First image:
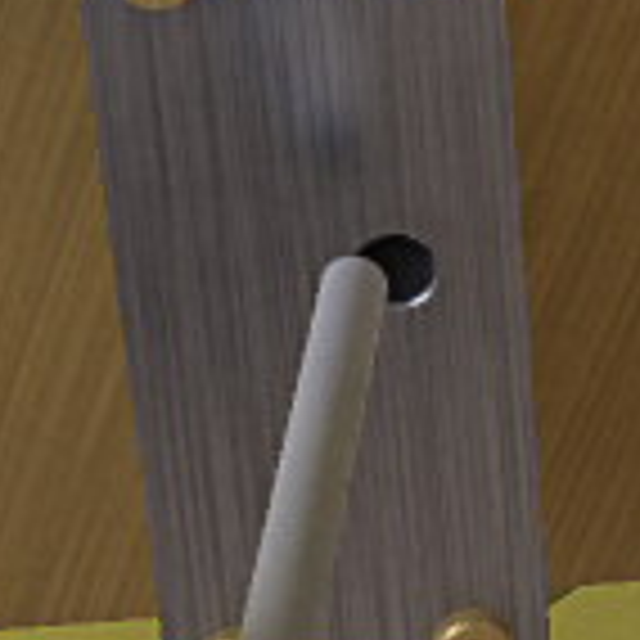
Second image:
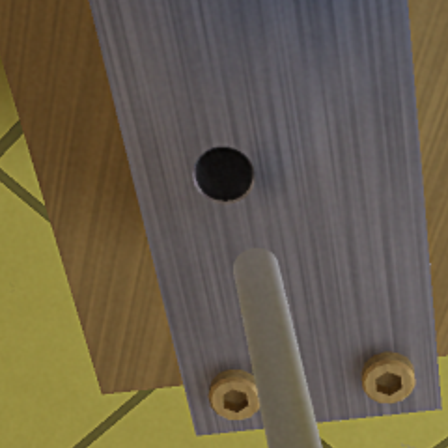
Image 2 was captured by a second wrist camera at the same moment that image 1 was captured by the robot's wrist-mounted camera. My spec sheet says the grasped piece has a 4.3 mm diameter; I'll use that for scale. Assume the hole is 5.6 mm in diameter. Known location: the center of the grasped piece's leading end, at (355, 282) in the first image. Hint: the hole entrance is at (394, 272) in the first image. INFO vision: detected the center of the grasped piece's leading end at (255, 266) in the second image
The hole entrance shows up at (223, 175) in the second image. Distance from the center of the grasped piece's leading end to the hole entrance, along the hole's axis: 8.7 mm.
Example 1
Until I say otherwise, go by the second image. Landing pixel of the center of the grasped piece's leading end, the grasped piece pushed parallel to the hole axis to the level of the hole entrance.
(257, 219)

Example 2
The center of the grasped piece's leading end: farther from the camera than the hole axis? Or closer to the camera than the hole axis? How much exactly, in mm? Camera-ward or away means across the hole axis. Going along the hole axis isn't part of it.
farther, 4.3 mm

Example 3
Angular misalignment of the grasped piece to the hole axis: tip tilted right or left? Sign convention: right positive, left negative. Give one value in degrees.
-8

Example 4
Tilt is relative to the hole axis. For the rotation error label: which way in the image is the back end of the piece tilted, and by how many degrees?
Right, 8°

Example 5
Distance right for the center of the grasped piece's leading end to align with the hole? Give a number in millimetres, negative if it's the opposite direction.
-3.6

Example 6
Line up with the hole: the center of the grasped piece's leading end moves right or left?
left

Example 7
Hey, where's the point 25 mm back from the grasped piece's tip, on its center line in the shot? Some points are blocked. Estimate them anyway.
(290, 428)

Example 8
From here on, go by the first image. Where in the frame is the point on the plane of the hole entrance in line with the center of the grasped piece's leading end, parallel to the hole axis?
(351, 212)

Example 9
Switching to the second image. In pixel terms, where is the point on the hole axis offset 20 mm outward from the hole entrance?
(214, 290)

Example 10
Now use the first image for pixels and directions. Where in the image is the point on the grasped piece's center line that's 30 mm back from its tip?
(294, 565)

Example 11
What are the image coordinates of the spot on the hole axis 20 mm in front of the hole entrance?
(406, 445)

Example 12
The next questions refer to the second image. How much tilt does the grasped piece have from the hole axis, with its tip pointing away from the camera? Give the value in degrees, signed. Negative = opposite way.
1
